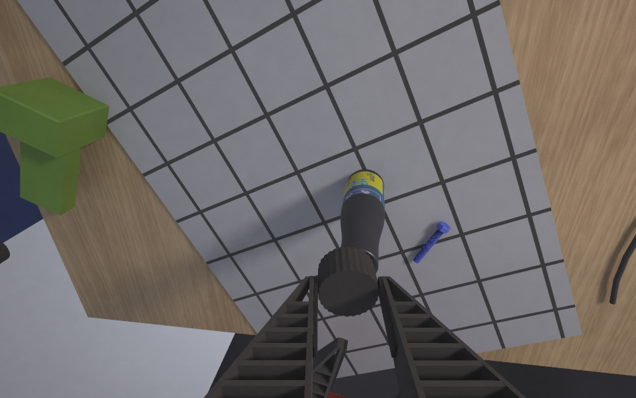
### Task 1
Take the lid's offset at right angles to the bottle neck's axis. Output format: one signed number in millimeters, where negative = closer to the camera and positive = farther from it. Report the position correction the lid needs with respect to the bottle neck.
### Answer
1.2
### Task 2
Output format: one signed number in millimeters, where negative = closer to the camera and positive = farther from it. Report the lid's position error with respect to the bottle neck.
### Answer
-1.2
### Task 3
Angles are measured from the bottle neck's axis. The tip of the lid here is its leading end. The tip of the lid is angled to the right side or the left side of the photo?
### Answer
It is angled to the left side.
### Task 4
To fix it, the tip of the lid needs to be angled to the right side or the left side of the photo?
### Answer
It needs to be angled to the right side.
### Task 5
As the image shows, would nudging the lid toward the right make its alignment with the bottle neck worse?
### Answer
No
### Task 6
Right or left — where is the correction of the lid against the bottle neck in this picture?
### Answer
Right
